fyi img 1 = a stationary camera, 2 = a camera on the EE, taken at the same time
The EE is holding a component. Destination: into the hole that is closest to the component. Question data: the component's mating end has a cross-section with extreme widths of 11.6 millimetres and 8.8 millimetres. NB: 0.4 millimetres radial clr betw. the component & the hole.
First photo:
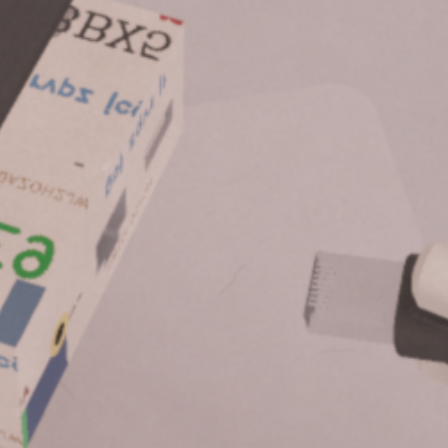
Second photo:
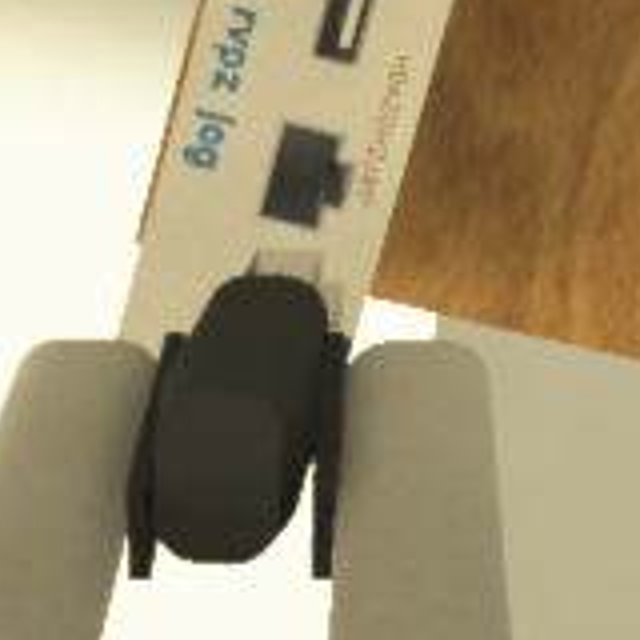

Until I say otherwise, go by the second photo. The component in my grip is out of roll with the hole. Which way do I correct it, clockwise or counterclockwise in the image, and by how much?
Clockwise, by 14°.

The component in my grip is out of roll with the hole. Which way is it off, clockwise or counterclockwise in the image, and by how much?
Counterclockwise, by 14°.

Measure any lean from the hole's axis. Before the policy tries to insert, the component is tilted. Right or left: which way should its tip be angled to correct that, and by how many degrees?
Left, 6 degrees

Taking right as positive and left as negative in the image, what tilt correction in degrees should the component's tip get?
-6°

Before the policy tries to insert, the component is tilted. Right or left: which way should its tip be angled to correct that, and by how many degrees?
Left, 6 degrees

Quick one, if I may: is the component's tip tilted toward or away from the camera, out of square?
Away

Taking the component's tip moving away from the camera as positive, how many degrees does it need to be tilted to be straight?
-8°
